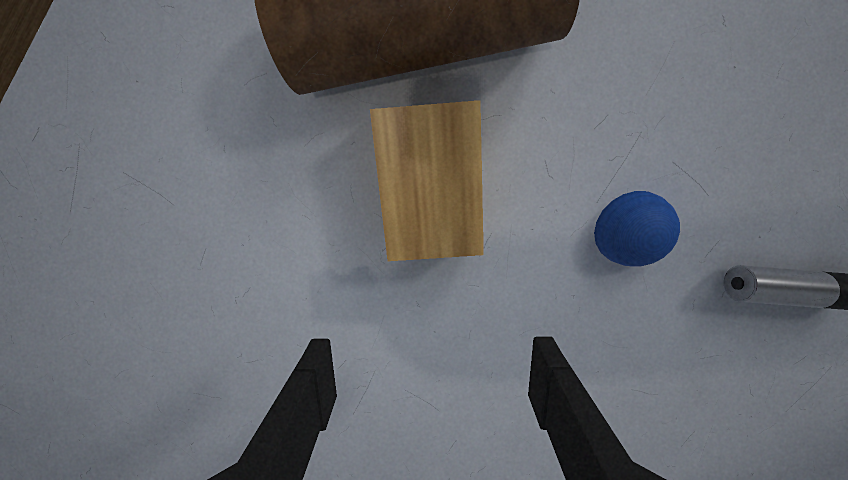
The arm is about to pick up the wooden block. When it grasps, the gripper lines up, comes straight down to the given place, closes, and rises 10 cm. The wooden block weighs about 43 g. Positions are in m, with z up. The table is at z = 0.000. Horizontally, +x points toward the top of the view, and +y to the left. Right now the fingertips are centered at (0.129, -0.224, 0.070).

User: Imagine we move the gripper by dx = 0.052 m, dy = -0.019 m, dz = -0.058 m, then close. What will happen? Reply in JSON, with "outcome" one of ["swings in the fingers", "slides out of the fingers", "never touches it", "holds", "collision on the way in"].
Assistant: {"outcome": "collision on the way in"}

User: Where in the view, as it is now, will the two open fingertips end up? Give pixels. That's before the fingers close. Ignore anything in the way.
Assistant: (399, 187) and (548, 185)

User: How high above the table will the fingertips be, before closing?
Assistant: 0.013 m

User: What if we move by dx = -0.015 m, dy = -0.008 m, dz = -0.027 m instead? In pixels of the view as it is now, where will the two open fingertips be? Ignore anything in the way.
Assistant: (372, 356) and (528, 354)

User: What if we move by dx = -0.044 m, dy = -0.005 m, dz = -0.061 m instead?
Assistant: (377, 360) and (499, 359)
